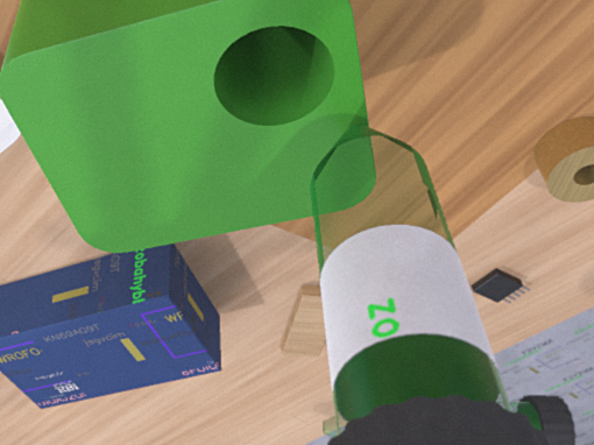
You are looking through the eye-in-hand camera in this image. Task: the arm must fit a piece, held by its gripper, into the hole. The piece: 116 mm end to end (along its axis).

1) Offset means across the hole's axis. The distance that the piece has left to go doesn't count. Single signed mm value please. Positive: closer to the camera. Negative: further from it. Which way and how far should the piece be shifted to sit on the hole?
21.8

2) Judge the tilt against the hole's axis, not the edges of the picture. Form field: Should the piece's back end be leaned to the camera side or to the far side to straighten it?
The back end should be leaned 11° to the far side.

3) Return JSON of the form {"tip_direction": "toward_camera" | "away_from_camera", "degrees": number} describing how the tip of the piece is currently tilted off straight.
{"tip_direction": "away_from_camera", "degrees": 11}

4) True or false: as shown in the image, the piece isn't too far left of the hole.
True
